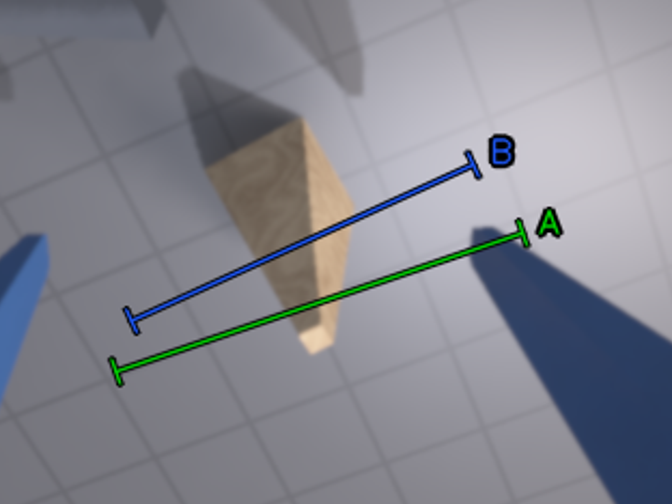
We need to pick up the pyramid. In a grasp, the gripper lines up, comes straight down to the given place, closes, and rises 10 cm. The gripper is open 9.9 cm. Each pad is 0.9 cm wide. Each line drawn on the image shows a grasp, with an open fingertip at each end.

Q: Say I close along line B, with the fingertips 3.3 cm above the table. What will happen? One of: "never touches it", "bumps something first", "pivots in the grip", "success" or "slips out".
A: success
